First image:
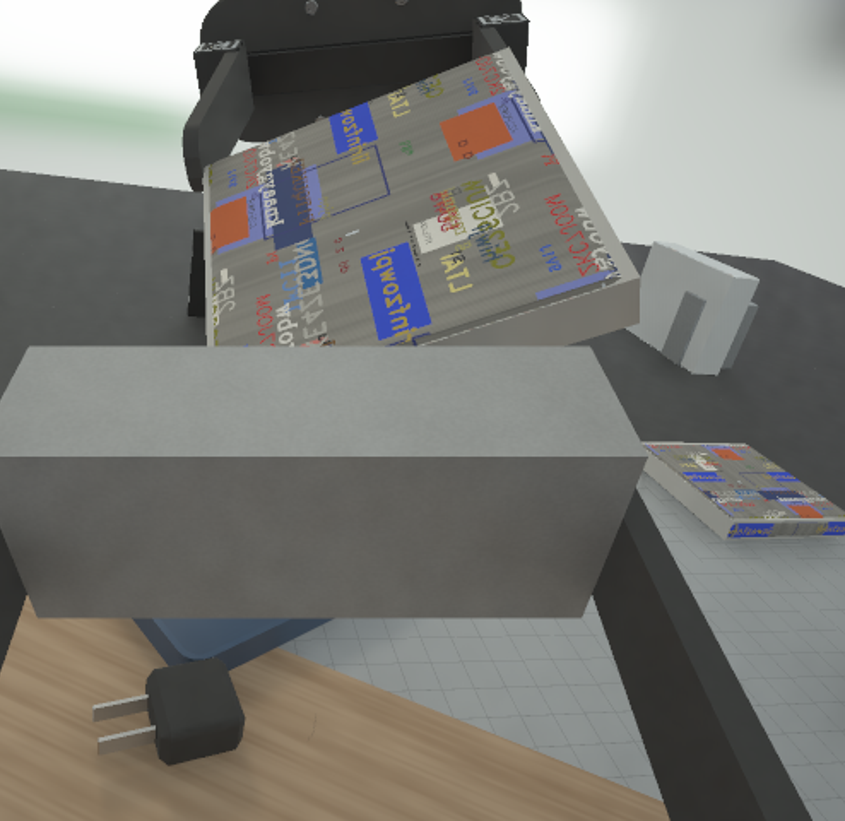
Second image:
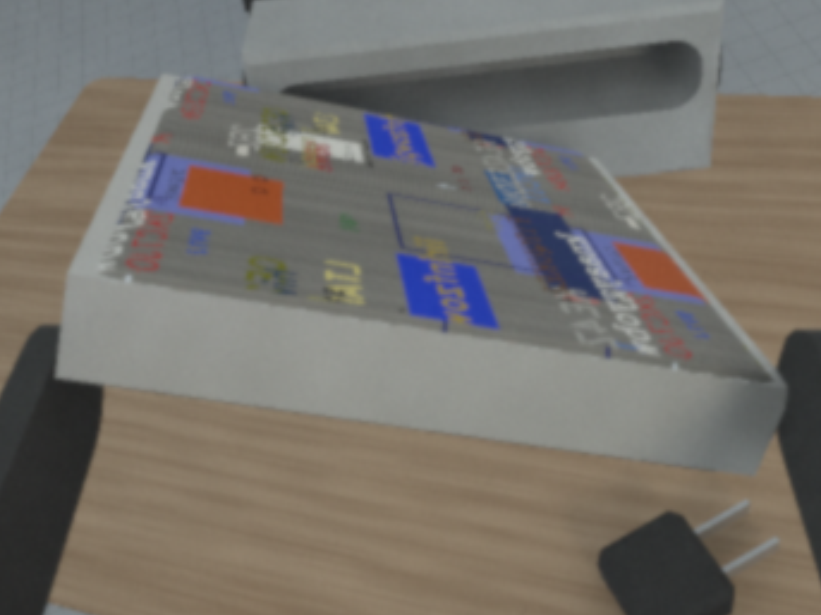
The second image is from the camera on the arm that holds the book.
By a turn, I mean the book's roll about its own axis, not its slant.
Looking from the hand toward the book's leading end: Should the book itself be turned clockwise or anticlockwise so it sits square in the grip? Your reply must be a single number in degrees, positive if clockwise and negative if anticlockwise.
-14
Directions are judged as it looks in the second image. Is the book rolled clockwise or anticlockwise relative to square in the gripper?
Clockwise
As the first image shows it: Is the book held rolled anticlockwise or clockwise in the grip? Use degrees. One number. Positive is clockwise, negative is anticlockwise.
-14
